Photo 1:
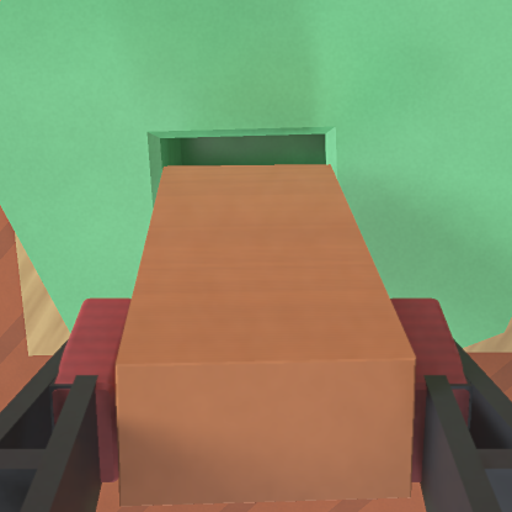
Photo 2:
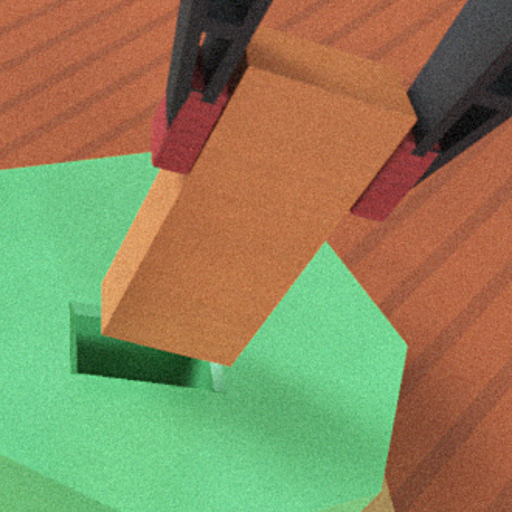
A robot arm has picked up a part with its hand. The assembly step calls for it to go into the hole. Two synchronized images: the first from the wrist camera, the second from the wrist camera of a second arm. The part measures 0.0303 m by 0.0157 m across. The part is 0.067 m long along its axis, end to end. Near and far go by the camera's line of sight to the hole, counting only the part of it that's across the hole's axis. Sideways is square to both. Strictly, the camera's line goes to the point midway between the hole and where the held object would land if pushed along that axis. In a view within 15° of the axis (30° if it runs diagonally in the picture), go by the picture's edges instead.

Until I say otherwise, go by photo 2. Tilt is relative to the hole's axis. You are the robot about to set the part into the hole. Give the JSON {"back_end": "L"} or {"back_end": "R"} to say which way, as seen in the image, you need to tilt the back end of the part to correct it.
{"back_end": "L"}
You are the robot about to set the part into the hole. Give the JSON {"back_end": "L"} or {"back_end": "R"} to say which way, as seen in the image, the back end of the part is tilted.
{"back_end": "R"}
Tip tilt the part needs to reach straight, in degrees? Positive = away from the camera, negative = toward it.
+4°
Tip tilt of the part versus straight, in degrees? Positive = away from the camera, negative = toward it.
-4°
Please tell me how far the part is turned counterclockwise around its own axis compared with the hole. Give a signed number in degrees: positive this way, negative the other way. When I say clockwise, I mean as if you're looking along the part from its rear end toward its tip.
-3
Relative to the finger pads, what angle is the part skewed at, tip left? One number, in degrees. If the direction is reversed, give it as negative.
3
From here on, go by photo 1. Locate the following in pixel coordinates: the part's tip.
[247, 206]
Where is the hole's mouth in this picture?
[243, 183]
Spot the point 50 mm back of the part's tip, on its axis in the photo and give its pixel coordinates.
[259, 347]
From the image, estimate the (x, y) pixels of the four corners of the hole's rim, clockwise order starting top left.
[157, 141], [325, 136], [328, 224], [164, 227]
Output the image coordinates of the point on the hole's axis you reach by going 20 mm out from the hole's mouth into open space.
[233, 224]
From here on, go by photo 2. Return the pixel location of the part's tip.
[164, 325]
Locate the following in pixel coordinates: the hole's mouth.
[146, 346]
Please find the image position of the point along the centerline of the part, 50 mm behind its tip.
[275, 148]
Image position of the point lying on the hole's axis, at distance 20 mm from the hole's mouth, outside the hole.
[172, 289]
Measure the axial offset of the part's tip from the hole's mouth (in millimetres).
9 mm
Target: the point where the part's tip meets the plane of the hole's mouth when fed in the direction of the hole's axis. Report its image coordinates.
[152, 350]
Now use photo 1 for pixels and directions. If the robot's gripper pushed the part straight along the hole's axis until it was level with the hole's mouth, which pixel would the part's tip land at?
[251, 188]
